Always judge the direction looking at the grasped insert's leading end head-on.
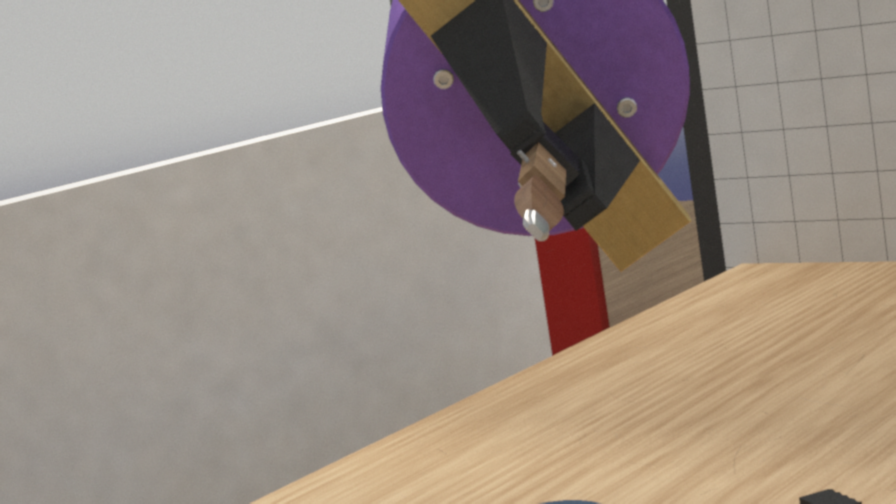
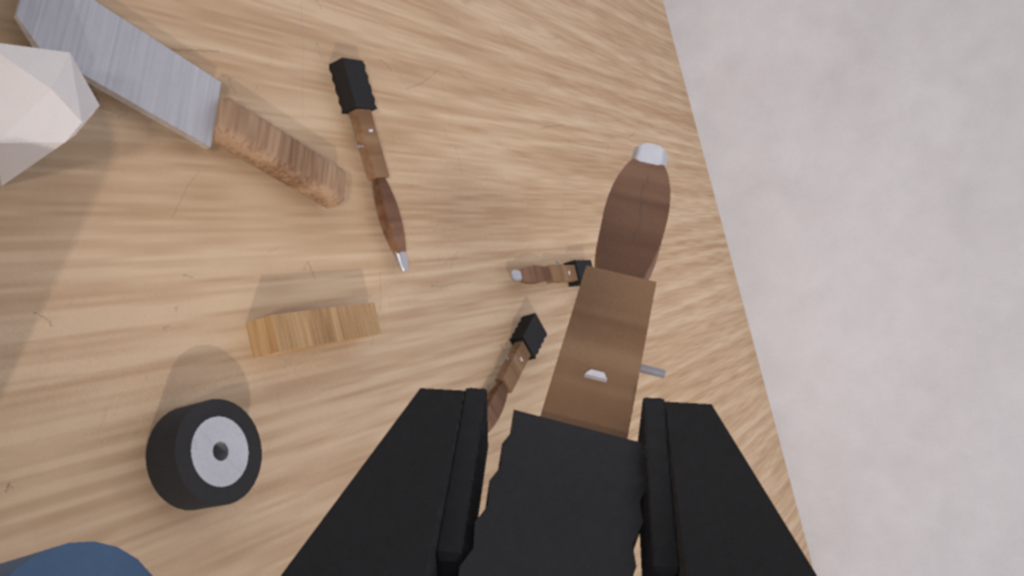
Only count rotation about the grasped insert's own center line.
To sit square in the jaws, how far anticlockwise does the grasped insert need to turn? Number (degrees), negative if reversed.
-7
